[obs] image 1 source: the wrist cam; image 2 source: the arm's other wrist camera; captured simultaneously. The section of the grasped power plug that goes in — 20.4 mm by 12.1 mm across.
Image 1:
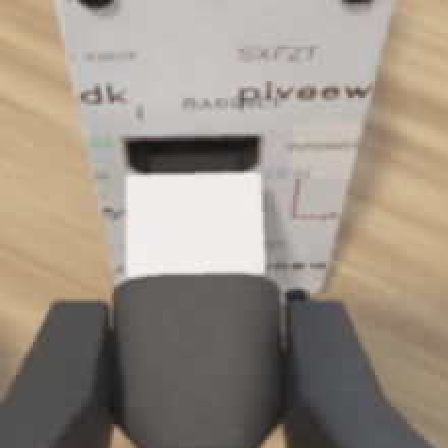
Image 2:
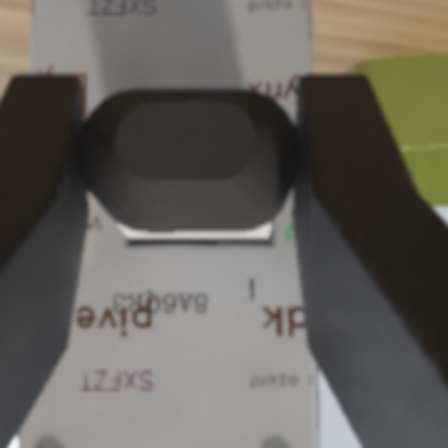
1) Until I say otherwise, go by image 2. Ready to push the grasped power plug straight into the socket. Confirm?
Yes. It's lined up and straight, so push it straight in.
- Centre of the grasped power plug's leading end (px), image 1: [194, 193]
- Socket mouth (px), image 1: [193, 159]
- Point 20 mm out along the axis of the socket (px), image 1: [194, 270]
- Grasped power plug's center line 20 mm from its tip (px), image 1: [196, 307]
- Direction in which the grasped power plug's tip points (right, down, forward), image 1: [-0.03, -0.92, 0.38]
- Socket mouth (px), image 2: [200, 200]
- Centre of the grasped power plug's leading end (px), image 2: [198, 196]
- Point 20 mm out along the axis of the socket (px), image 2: [195, 180]
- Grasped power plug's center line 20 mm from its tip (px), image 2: [193, 174]
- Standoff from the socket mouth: 6.5 mm
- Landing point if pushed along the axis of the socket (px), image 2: [199, 202]
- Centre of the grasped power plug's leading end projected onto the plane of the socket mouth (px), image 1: [193, 159]

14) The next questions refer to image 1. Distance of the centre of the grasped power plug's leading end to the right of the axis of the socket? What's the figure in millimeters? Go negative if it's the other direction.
0.1
